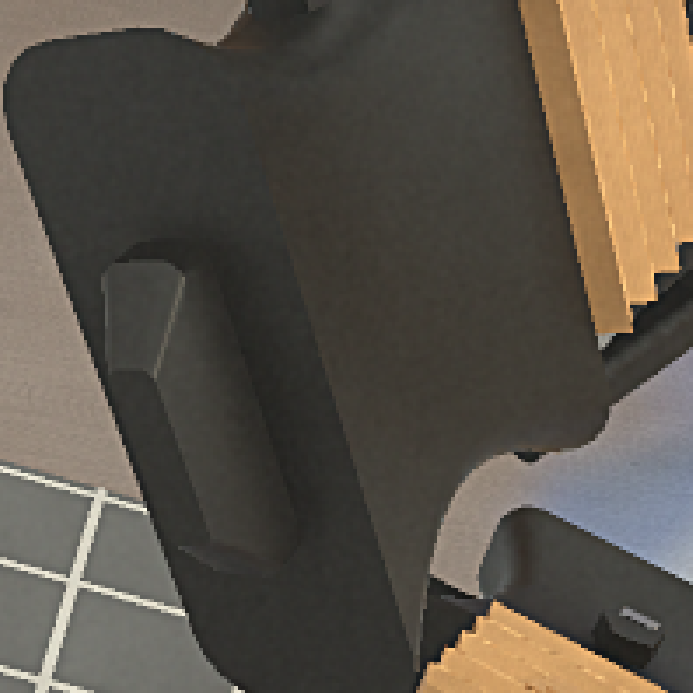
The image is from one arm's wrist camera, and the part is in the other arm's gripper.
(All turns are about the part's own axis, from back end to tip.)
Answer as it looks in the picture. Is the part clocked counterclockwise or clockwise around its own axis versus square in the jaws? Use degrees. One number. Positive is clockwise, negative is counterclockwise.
-29

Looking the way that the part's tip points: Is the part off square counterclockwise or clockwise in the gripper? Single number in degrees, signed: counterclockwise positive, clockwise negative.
-29

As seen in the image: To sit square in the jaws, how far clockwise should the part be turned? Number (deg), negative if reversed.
29
